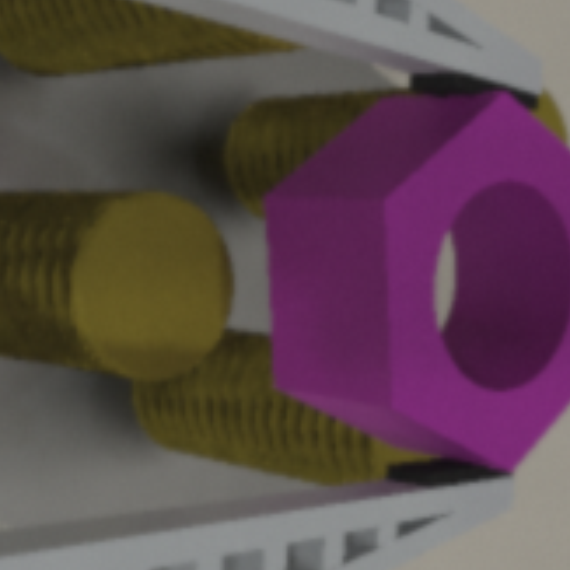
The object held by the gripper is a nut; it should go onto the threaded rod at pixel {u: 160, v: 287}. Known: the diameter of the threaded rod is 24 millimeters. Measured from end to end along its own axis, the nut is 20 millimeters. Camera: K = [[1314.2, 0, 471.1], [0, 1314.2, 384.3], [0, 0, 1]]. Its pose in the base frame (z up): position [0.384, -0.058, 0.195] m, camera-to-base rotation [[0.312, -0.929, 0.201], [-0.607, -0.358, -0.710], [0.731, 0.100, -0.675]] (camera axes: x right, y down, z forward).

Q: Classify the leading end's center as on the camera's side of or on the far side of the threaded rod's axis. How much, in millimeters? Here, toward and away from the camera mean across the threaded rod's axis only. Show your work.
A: Leading end at (388, 277), threaded rod at (160, 287)
Gap along the axis ≈ 16.2 mm
Pushed straight on, it lands at (305, 271)
Its miss has a component of 143.3 px away from the camera
Scale that way ≈ 6.32 px/mm
Offset = 143.3 / 6.32 = 22.7 mm
Answer: Far side, 22.7 mm

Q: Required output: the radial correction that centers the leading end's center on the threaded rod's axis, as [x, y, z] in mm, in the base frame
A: [-11.3, 20.0, 0.0]

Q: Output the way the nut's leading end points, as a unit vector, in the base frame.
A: [0.01, 0.00, -1.00]

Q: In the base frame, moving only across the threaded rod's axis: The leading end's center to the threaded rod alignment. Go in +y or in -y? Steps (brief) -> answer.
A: Move down in the image ≈ 3.4 mm, along [-0.93, -0.36, 0.00]
Move away from the camera ≈ -22.7 mm, along [0.36, -0.93, 0.00]
y: 3.4 × -0.36 + -22.7 × -0.93 = 19.9 mm
Answer: +y

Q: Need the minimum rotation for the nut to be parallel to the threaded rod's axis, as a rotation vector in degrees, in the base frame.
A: [0, 1, 0]

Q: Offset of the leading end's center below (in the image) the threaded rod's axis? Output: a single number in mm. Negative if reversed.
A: -3.4

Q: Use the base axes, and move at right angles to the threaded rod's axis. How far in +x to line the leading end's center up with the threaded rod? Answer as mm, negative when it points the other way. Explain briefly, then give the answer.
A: Move down in the image ≈ 3.4 mm, along [-0.93, -0.36, 0.00]
Move away from the camera ≈ -22.7 mm, along [0.36, -0.93, 0.00]
x: 3.4 × -0.93 + -22.7 × 0.36 = -11.3 mm
Answer: -11.3
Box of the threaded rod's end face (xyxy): [81, 197, 232, 375]
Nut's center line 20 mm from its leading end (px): (506, 286)
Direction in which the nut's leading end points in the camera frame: [-0.73, -0.11, 0.67]
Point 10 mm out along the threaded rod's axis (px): (209, 291)
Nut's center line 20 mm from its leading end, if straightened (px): (506, 284)
